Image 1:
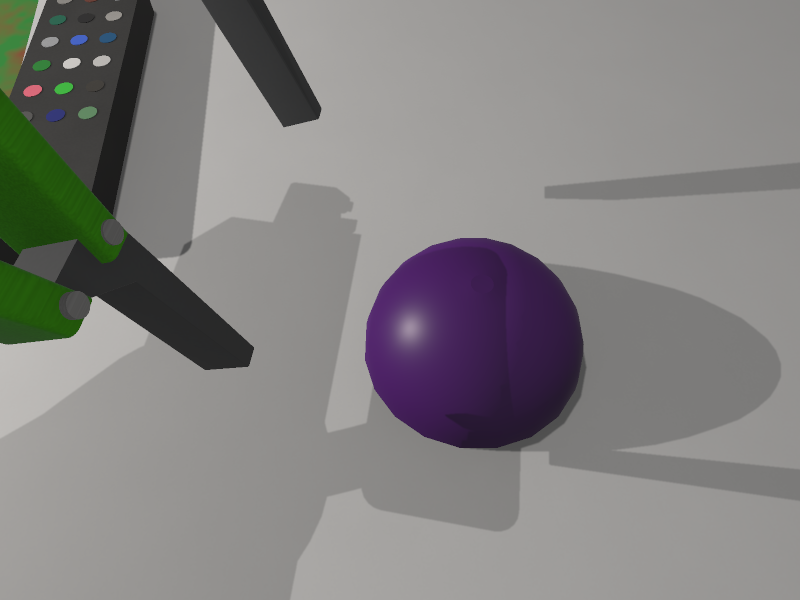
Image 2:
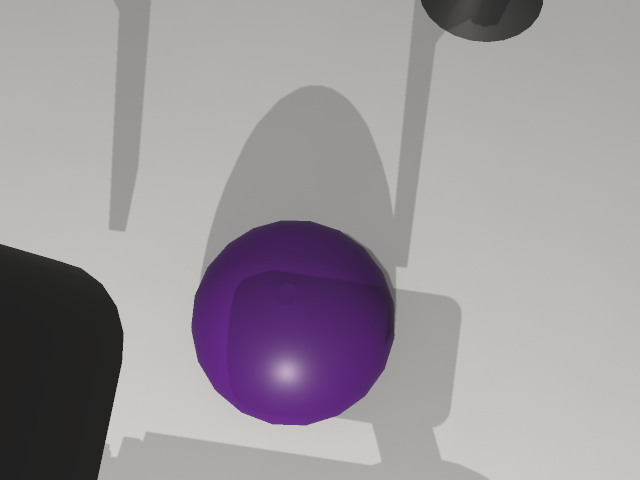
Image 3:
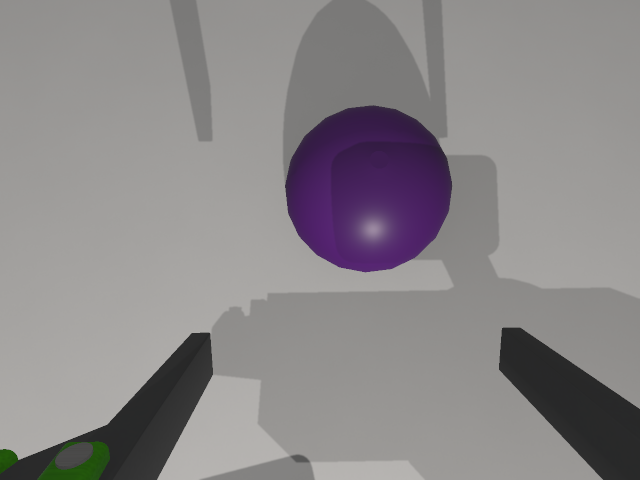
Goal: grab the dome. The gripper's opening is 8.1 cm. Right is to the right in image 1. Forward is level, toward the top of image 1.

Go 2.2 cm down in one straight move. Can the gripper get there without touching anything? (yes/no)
yes
